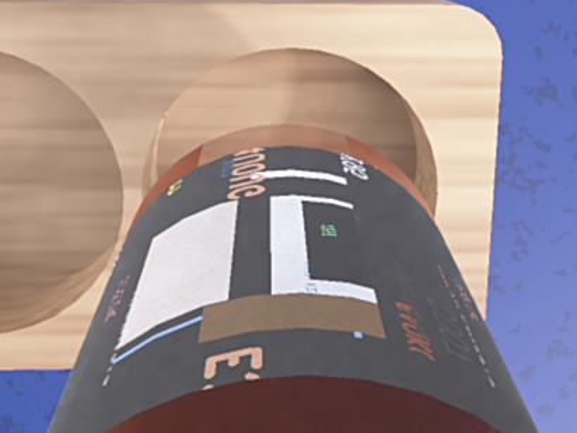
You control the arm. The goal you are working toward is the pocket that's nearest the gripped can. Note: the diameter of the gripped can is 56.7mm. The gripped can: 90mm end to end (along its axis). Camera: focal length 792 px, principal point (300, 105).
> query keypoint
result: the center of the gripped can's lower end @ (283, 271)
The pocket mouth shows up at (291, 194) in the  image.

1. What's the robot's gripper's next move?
Tilt the gripped can's rear end 4° closer to the camera, pivoting on its leading end. Move the gripped can 2.6 mm right and 8.1 mm closer to the camera. Then push it straight in.
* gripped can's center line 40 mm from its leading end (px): (288, 415)
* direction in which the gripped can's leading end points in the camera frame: [-0.04, -0.27, 0.96]
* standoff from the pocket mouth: 18.2 mm
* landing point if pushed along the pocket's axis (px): (281, 234)
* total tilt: 4°
